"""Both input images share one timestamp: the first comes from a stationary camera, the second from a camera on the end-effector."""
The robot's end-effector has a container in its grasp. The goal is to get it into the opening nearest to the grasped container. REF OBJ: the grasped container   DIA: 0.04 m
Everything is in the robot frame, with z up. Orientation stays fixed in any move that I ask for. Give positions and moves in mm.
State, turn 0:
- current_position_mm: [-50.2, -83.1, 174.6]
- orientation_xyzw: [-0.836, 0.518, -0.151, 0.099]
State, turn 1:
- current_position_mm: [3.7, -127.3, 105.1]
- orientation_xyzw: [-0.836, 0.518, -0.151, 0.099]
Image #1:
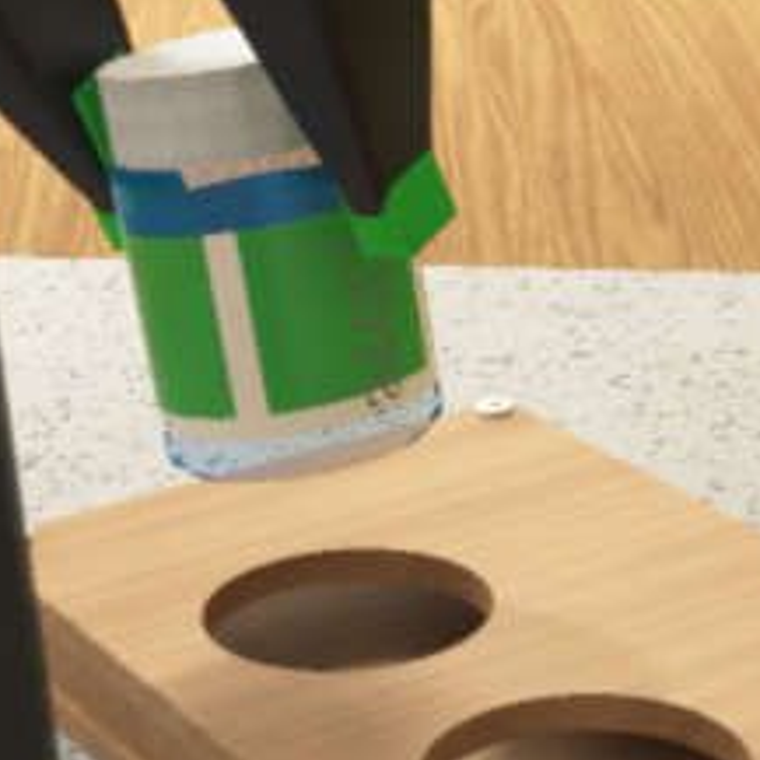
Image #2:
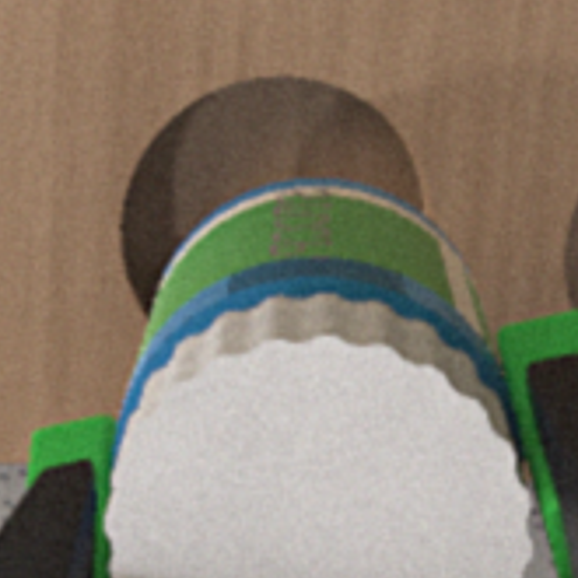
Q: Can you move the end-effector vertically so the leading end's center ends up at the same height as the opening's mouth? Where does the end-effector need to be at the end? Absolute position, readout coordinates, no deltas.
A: [3.7, -127.3, 76.9]

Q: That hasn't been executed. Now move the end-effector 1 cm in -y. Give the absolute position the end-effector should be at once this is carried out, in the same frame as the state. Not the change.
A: [3.7, -137.3, 105.1]
